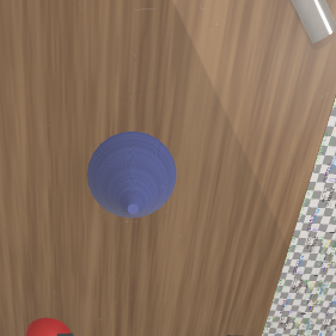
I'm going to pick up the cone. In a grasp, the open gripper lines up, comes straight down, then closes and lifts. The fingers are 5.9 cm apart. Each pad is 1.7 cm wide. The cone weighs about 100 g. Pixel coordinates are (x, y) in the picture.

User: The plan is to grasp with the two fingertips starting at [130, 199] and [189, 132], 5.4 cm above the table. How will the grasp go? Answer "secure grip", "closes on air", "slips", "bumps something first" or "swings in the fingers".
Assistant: bumps something first
